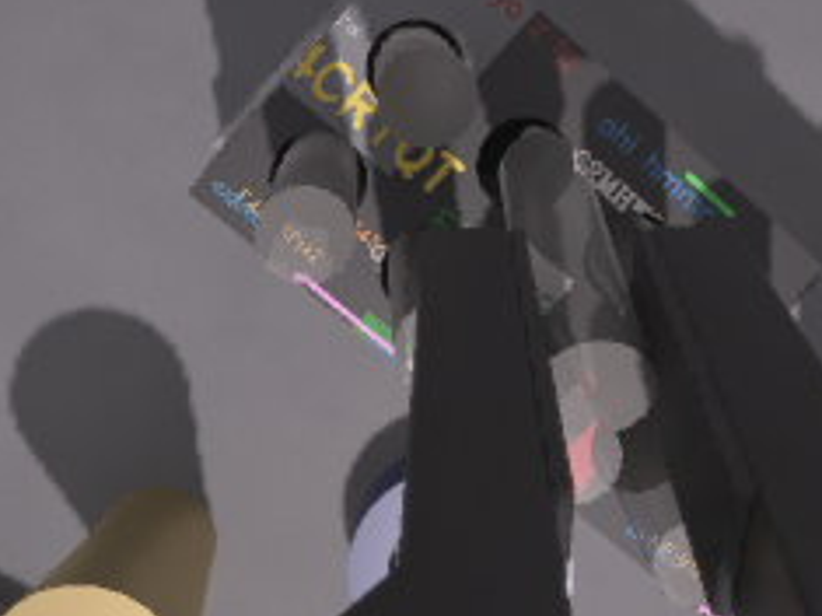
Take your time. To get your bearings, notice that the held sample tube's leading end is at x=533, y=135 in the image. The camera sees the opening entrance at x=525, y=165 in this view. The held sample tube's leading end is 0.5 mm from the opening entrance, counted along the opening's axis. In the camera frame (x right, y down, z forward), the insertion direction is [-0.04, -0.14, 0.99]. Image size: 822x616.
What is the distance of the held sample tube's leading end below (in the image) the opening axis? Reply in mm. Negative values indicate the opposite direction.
-4
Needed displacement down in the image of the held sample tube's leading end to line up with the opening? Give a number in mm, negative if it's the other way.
4
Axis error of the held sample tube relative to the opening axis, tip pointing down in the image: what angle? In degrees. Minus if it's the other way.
-17.5
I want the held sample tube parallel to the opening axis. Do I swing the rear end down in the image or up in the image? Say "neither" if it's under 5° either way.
Up
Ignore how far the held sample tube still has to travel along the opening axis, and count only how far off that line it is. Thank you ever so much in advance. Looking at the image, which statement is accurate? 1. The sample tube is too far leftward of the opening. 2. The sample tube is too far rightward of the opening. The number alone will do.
2
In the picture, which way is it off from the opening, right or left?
right
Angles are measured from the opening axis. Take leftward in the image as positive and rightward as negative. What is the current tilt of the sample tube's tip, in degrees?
-1.9°
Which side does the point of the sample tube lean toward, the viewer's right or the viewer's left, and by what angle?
The viewer's right, 1.9°
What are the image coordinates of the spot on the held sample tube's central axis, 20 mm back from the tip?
x=554, y=222
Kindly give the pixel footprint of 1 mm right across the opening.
7.9
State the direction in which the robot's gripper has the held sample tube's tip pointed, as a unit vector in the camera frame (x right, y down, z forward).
[-0.01, -0.43, 0.90]
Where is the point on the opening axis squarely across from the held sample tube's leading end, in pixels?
x=526, y=166
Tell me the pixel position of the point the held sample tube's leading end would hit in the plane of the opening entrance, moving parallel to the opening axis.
x=532, y=134
